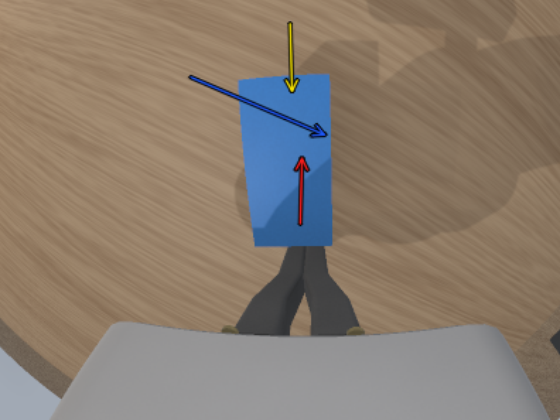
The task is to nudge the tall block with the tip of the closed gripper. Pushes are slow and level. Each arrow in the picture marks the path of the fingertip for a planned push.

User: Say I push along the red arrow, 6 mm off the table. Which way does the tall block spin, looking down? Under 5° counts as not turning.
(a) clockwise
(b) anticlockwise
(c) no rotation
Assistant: c
